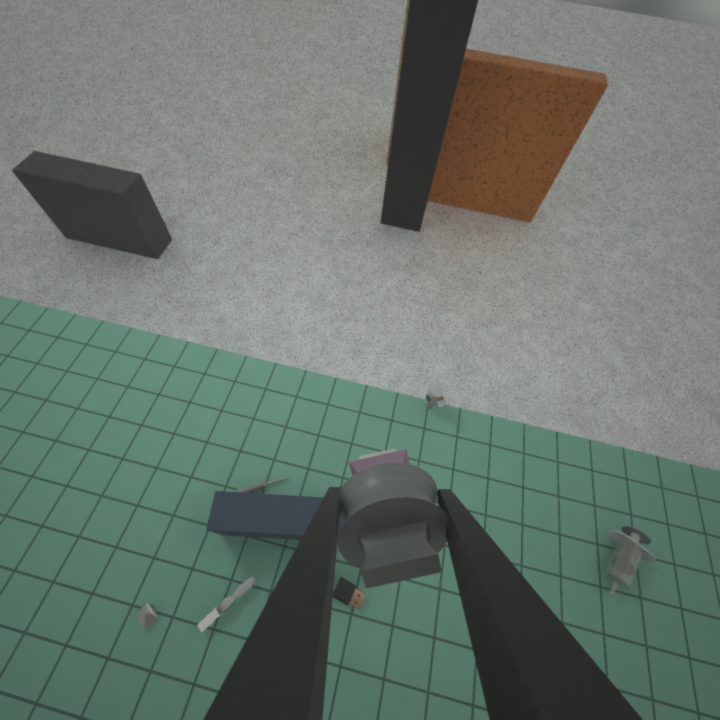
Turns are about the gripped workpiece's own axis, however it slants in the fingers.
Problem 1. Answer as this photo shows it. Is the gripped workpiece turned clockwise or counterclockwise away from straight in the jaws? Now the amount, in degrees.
12° counterclockwise
